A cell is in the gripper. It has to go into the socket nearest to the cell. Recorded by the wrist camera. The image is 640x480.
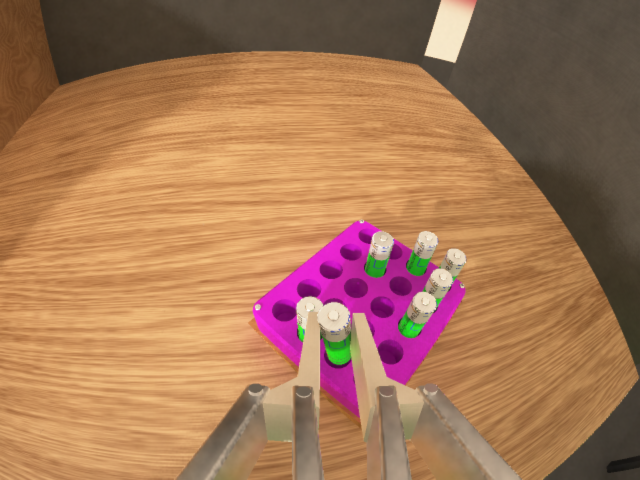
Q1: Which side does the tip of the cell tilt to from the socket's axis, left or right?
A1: right
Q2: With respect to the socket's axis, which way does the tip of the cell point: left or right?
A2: right
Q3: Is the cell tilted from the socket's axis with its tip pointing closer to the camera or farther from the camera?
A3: farther
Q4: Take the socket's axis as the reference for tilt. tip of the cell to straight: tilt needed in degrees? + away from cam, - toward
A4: -3°
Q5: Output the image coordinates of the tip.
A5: (339, 353)
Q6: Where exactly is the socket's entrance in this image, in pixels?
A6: (338, 355)
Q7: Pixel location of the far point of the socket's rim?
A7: (341, 343)
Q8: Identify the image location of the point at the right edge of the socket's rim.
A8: (351, 358)
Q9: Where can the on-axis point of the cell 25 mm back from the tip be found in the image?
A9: (337, 337)
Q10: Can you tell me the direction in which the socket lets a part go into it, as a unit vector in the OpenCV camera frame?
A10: [-0.03, 0.67, 0.74]
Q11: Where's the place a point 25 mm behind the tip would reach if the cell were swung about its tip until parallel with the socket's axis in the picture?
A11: (343, 336)
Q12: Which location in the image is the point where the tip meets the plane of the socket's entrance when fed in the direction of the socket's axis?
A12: (339, 355)
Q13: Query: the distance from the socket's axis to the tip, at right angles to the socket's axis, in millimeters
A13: 1
